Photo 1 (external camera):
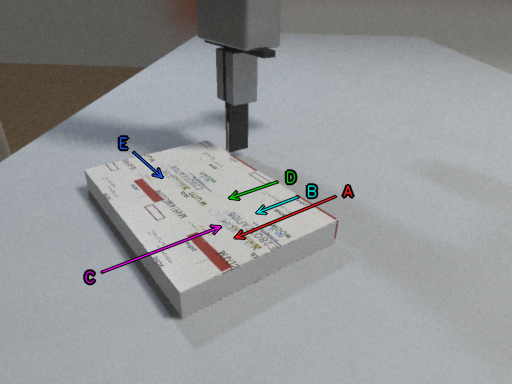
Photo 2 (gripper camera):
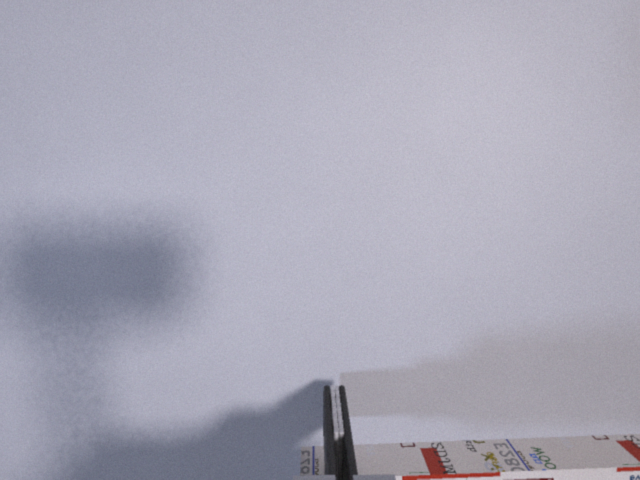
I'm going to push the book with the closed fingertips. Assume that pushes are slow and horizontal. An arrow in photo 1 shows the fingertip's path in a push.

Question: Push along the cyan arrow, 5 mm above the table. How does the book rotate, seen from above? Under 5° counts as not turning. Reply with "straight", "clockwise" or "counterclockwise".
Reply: clockwise
